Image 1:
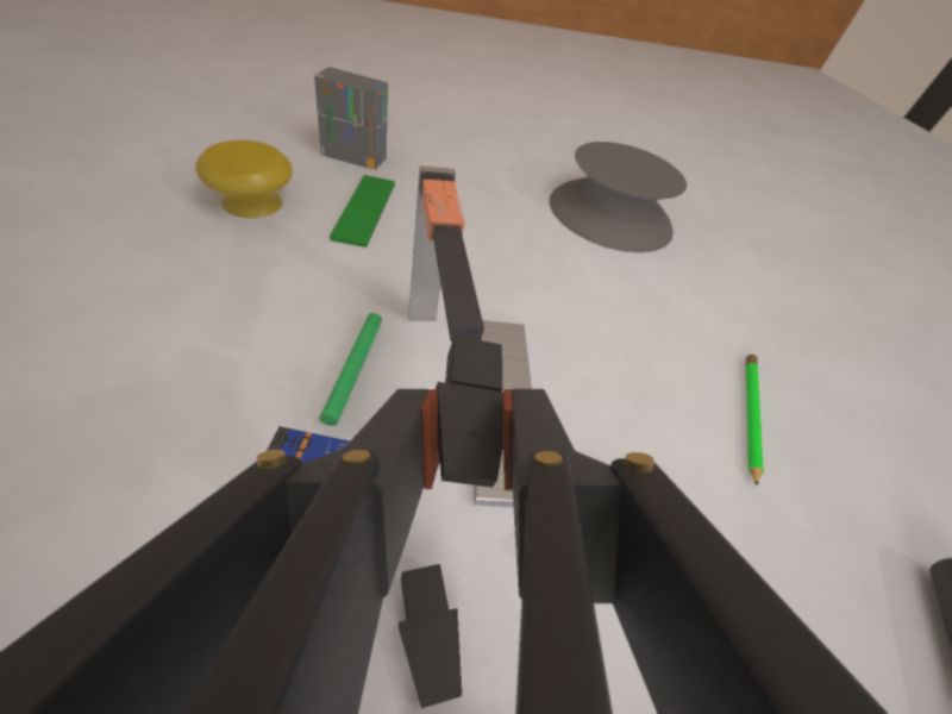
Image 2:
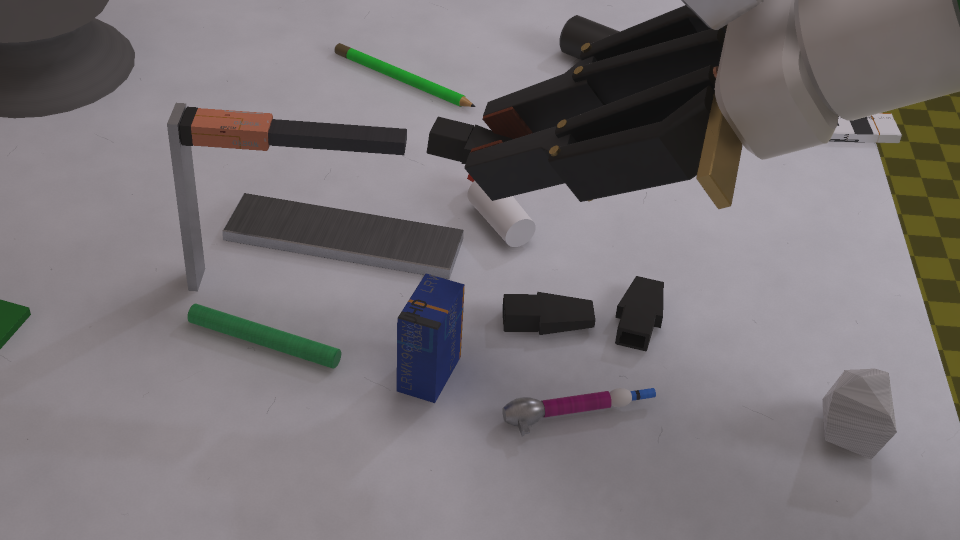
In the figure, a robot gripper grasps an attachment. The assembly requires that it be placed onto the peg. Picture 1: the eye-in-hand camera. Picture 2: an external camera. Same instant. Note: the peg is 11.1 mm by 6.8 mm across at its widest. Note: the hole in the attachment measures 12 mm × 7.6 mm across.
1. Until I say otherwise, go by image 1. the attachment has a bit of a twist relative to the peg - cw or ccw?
cw

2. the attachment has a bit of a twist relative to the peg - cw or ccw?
cw

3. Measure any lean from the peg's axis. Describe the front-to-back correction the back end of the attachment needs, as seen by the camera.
Leaning toward the camera

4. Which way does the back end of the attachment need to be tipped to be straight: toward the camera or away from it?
The back end needs to be tipped toward the camera.

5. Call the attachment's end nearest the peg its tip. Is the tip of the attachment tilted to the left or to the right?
The tip is tilted to the right.

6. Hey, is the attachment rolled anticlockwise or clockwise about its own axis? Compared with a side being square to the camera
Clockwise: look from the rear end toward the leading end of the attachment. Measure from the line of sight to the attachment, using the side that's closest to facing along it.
Clockwise

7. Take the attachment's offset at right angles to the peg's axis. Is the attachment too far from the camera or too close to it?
Too close to the camera, by 4.9 mm.

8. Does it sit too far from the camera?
No.

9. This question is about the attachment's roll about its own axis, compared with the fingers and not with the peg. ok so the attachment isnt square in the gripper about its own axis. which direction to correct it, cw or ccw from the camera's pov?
ccw

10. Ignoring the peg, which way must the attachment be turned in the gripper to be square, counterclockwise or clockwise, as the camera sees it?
It must be turned counterclockwise in the gripper.
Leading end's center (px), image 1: [474, 350]
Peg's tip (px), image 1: [467, 334]
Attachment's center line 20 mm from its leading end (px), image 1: [472, 403]
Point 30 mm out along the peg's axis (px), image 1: [481, 406]
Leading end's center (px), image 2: [432, 134]
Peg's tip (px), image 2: [405, 142]
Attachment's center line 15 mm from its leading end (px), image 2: [464, 142]
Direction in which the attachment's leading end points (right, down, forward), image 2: [-0.97, -0.25, 0.09]
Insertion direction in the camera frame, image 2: [-1.00, -0.07, 0.01]
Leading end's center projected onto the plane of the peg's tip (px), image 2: [405, 132]
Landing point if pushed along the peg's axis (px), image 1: [468, 324]
